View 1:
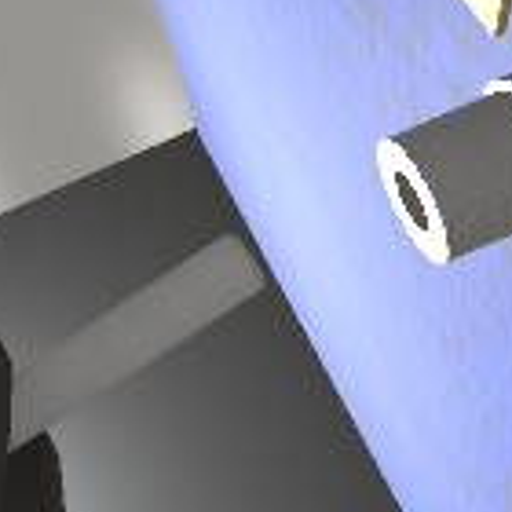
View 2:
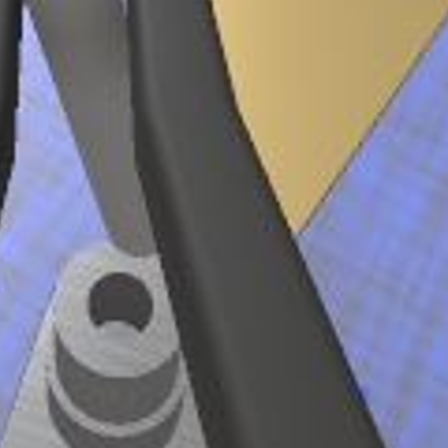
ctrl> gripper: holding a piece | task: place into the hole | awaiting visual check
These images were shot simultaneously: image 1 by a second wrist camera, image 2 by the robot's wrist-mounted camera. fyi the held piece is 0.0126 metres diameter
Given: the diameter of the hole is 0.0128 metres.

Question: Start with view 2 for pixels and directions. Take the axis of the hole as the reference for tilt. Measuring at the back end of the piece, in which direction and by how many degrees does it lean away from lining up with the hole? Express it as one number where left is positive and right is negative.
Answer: +11°
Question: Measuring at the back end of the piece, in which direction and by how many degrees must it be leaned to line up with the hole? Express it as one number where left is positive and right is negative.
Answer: -11°
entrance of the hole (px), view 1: (411, 202)
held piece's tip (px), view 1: (251, 256)
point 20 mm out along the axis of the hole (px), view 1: (313, 243)
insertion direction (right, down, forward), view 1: [0.91, -0.40, -0.09]
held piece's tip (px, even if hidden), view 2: (143, 225)
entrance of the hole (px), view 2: (120, 304)
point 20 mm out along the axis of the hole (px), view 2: (123, 255)
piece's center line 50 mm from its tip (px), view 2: (89, 50)
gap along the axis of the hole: 32 mm
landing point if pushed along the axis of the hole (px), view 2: (135, 309)
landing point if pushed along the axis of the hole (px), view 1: (408, 189)
